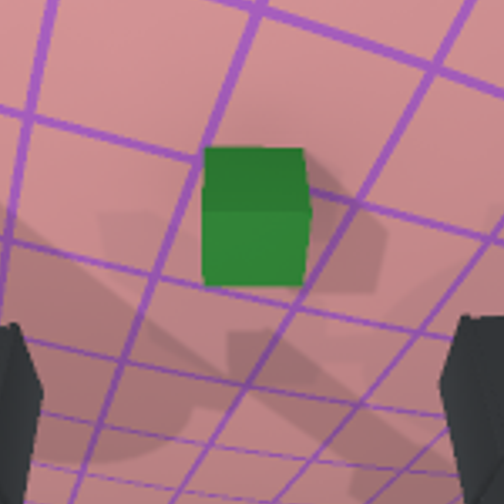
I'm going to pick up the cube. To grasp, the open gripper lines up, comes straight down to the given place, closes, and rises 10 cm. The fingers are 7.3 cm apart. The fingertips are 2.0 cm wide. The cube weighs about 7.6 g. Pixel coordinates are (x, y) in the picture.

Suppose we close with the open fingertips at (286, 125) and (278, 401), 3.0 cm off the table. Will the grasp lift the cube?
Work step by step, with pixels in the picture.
Way in: clear.
Between the pads: nothing. They close 1.0 cm short of it.
Answer: No.
